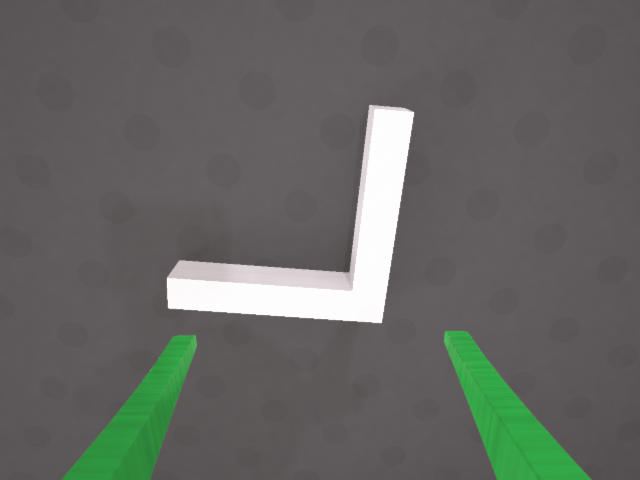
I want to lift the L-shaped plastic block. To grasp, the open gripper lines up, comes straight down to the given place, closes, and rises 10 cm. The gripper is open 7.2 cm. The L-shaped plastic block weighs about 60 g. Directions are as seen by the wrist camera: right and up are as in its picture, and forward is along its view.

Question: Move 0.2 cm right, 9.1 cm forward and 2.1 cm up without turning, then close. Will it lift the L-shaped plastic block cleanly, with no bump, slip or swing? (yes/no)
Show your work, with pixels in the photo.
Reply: Open fingertips: (250, 256) and (397, 254)
Their height above the table: 1.2 cm
Way in: clear.
The fingers overlap it by 0.9 cm from their tips.
Width at the pads: 1.6 cm
Once gripped, the pads press on it head-on.
Weight: about 60 g
Center of mass: (321, 252), 2.4 cm horizontally from the middle of where it's gripped
The pads can hold that.
Answer: yes

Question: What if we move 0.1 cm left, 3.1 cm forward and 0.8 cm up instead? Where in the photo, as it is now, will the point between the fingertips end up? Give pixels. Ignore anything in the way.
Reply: (317, 298)

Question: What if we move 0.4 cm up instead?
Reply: (320, 325)

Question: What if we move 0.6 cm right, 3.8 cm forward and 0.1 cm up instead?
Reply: (335, 313)

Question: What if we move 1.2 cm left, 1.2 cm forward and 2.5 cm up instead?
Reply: (283, 252)
